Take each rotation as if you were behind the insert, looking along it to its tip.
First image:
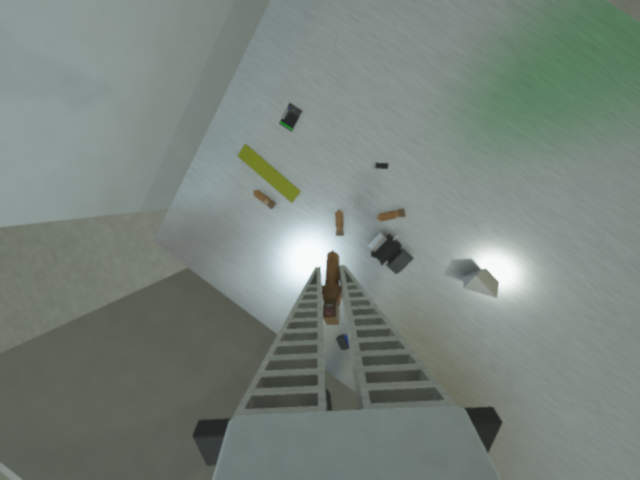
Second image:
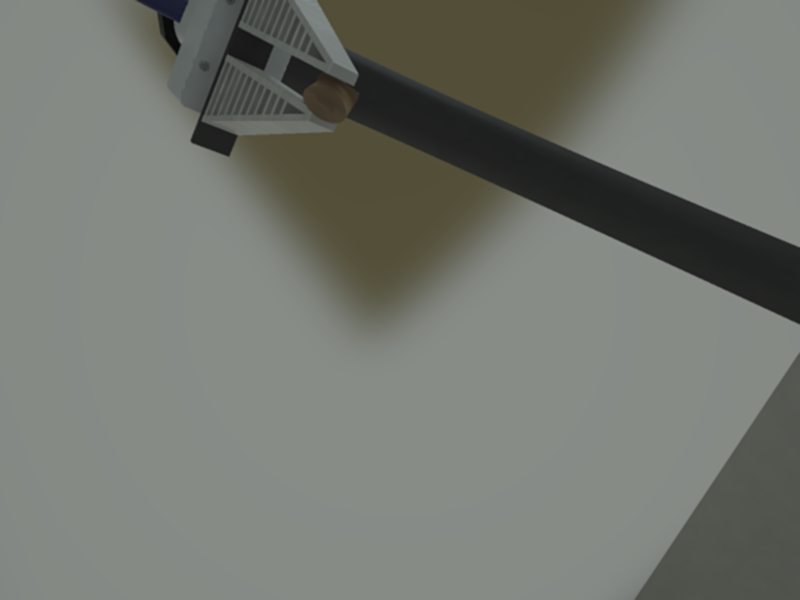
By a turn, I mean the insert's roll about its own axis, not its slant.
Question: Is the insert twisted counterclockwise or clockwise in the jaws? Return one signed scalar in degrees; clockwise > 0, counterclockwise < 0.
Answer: -10
